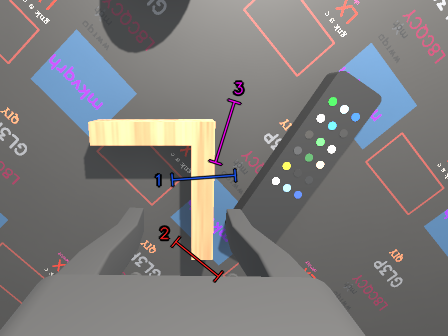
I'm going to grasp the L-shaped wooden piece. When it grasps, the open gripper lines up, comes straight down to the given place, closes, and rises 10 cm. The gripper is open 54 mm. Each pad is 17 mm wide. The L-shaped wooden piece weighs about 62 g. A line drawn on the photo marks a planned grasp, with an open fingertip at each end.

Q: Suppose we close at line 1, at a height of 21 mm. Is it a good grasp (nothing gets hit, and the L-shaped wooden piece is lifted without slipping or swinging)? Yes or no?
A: Yes
